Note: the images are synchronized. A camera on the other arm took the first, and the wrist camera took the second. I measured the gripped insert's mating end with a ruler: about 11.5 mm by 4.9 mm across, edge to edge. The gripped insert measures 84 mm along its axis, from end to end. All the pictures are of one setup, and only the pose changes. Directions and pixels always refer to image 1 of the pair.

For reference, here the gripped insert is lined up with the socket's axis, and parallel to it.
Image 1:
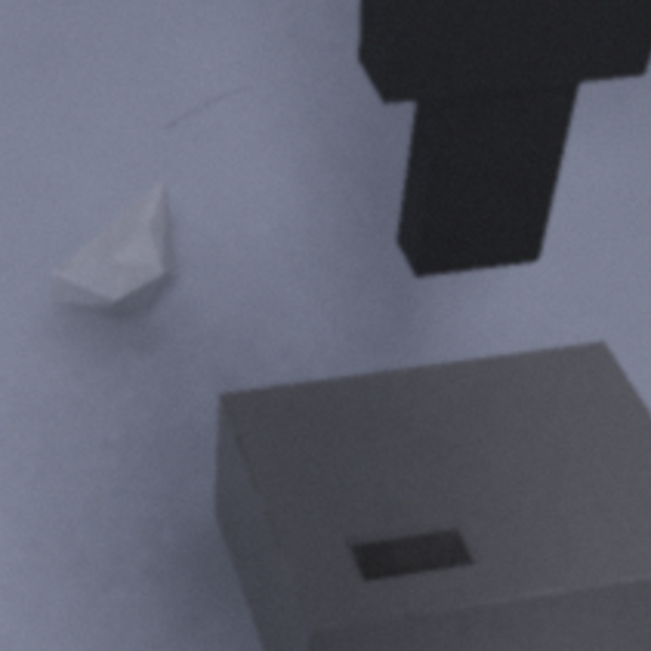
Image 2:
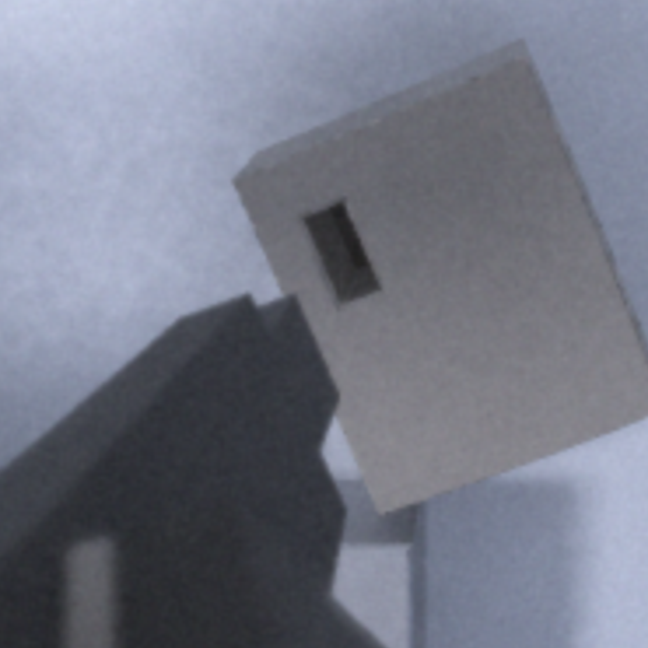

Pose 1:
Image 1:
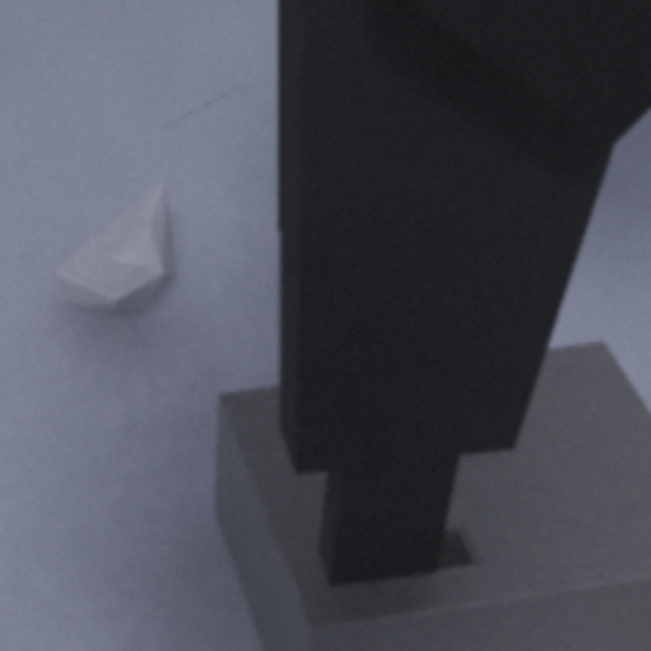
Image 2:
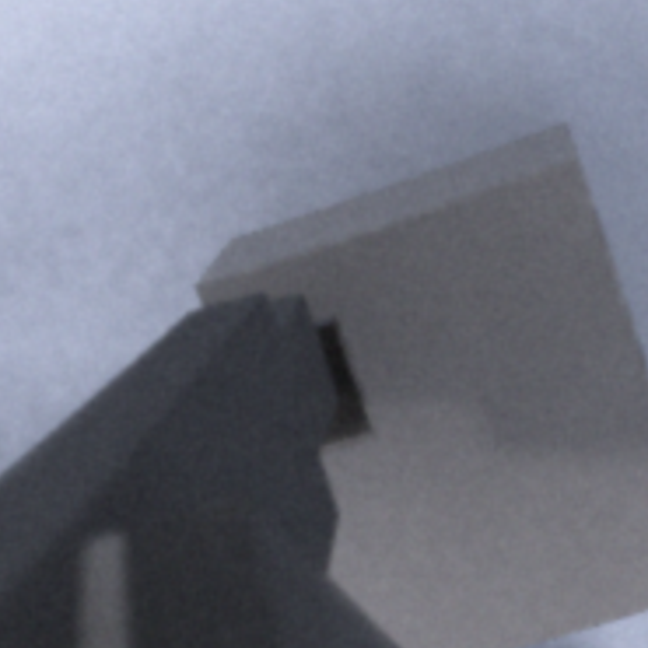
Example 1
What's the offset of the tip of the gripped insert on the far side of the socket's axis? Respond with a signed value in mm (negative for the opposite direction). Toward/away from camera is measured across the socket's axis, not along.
-3
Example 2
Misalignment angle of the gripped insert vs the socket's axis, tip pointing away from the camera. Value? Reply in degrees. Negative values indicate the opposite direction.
0.0
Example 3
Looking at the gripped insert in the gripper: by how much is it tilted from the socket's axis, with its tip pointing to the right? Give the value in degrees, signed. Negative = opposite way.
0.0
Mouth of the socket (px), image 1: (412, 550)

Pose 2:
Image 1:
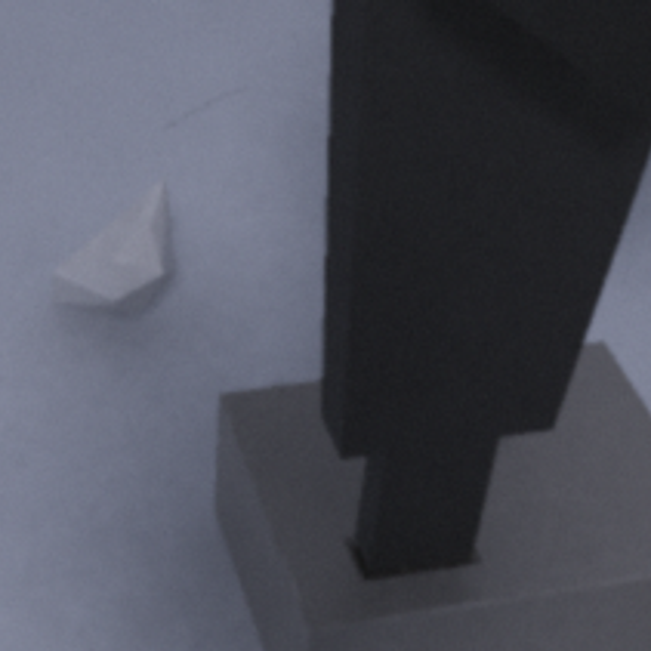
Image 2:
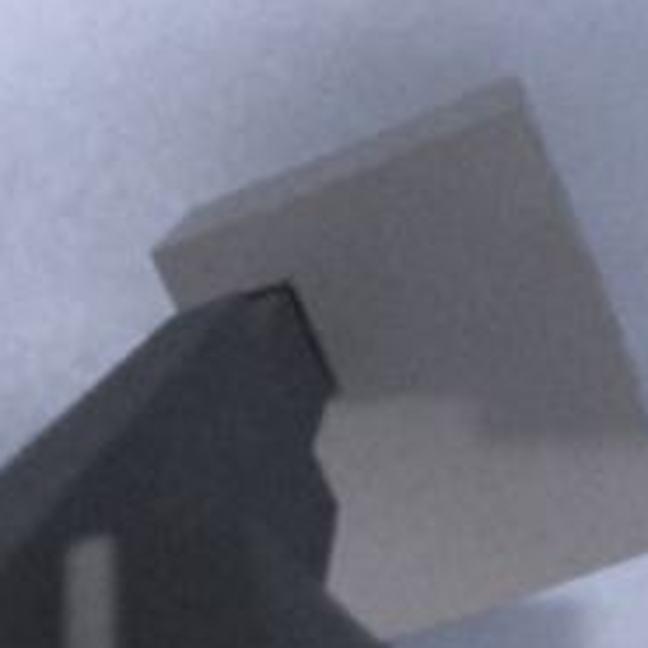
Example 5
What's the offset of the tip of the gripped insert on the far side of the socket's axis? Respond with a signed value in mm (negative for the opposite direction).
0
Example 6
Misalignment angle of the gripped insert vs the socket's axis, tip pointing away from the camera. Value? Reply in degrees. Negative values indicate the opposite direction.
-0.4
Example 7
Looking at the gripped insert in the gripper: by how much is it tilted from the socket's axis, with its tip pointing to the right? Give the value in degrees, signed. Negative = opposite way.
-0.2
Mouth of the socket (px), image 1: (412, 550)
